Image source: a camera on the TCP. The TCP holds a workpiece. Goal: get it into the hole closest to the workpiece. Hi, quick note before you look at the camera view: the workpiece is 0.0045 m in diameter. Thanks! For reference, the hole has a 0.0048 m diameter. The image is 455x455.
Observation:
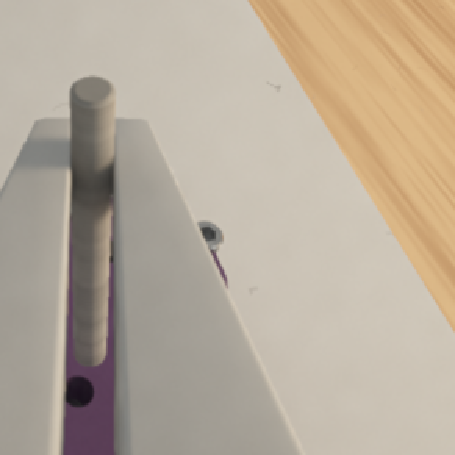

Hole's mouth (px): (78, 391)
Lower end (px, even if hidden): (90, 353)
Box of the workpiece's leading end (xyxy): [77, 342, 102, 365]
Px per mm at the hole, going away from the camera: 6.5
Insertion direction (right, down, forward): [-0.28, 0.70, 0.65]
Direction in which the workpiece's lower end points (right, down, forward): [-0.09, 0.72, 0.69]
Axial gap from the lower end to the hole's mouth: 8.6 mm
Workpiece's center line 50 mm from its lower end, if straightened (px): (187, 115)
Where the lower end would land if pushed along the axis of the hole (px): (78, 381)
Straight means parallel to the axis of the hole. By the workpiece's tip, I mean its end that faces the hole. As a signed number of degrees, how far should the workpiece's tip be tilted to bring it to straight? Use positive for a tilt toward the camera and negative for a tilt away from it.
+4°
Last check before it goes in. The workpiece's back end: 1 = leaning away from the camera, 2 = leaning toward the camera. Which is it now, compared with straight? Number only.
2
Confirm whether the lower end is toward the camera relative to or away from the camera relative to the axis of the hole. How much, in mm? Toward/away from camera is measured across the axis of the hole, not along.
Away, 1.4 mm
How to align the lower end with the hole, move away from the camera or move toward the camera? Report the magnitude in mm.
Toward, 1.4 mm
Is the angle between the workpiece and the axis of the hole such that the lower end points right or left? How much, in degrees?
Right, 10 deg
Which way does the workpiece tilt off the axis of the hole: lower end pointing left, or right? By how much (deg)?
Right, 10 deg
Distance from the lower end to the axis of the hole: 1.5 mm
